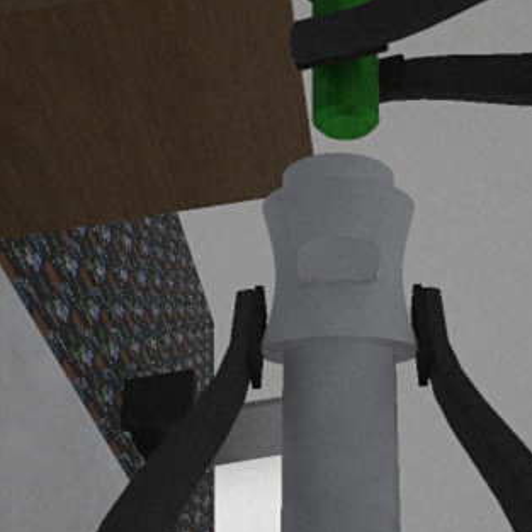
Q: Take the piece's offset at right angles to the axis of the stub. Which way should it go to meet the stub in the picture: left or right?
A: Right
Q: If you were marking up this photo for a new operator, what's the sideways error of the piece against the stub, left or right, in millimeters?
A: Left, 2 mm
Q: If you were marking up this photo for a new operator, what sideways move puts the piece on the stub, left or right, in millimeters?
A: Right, 2 mm
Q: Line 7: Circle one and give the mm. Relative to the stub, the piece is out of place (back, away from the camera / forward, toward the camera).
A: Forward, toward the camera, 3 mm
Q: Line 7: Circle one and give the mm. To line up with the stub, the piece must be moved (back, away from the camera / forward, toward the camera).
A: Back, away from the camera, 3 mm
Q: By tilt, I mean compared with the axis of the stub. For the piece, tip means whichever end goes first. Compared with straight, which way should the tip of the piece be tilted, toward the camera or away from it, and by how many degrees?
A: Toward the camera, 2°
